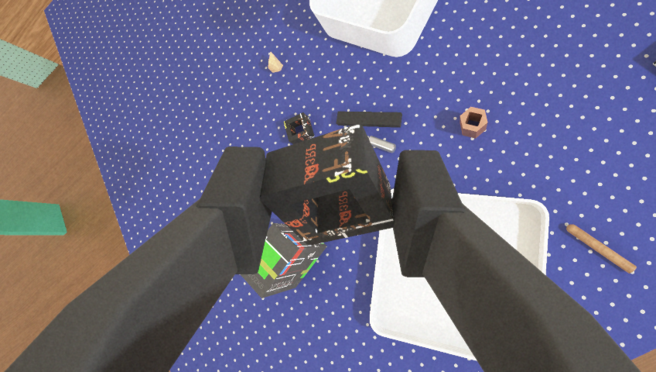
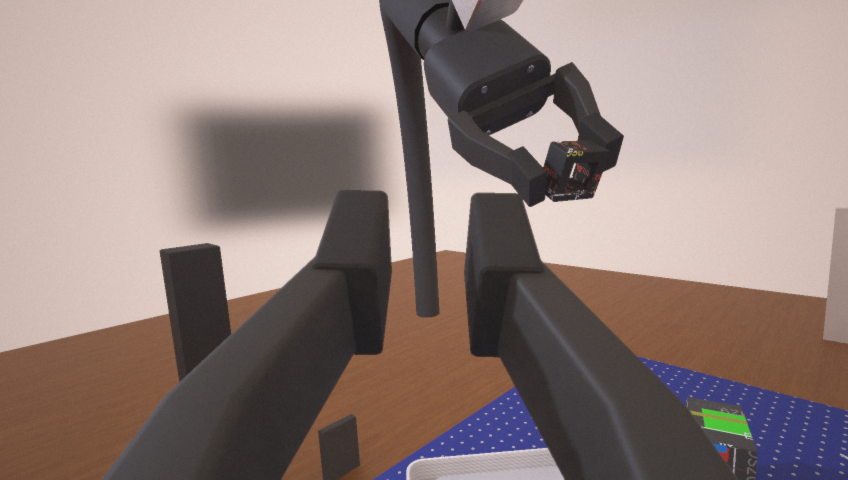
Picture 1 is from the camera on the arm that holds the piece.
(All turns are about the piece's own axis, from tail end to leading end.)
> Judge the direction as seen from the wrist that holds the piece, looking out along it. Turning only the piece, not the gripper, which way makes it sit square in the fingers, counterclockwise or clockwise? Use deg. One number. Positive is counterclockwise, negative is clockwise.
-24
